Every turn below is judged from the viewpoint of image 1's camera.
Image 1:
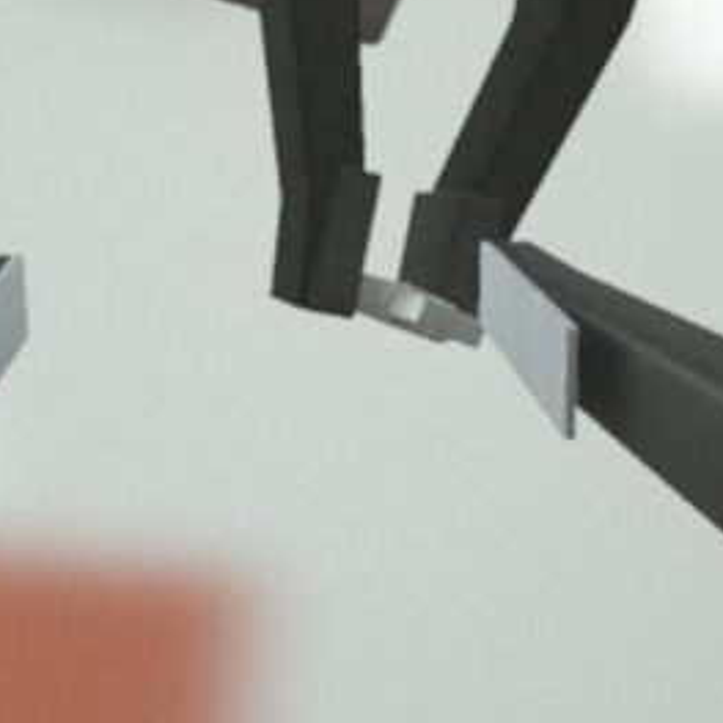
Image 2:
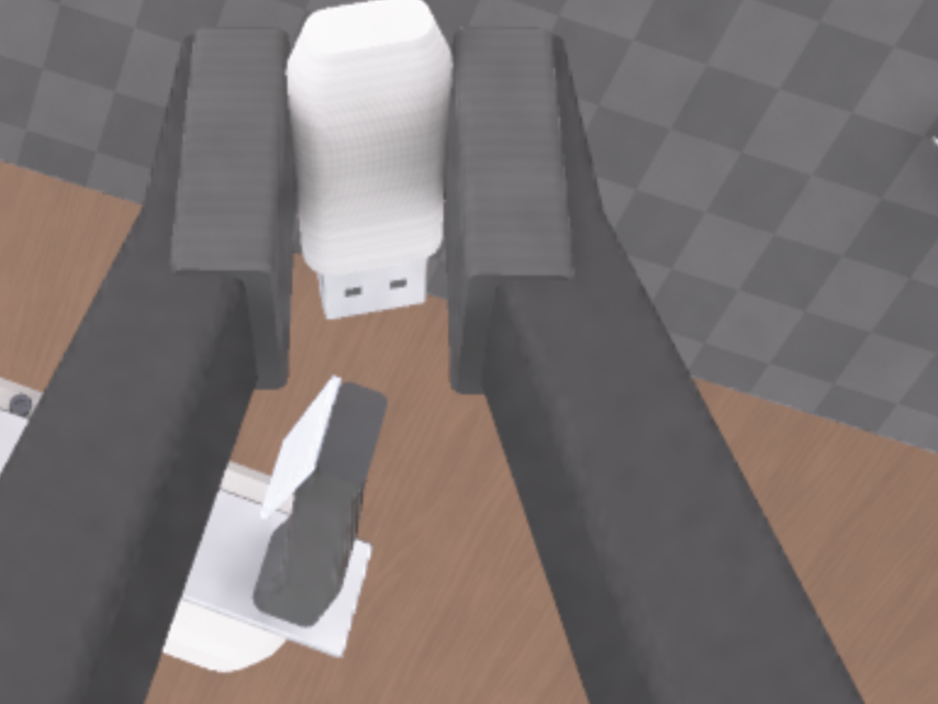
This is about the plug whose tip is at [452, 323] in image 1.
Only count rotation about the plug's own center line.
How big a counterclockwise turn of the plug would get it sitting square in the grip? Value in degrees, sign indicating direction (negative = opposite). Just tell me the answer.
+12

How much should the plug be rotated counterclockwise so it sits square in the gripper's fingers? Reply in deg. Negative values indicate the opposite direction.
+12
